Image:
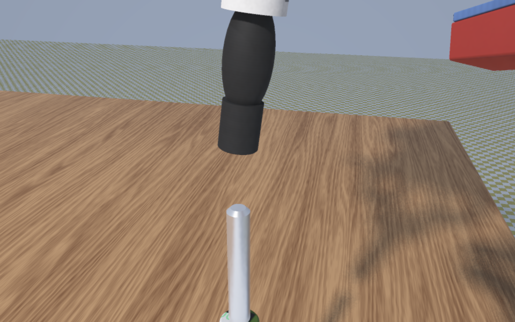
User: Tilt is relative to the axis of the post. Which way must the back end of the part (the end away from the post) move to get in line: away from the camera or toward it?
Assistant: Toward it

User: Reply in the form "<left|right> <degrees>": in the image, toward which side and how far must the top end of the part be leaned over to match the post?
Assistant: left 7.0

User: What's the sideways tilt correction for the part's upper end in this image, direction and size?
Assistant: Left, 7.0°

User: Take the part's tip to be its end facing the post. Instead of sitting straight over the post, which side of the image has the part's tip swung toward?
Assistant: Left
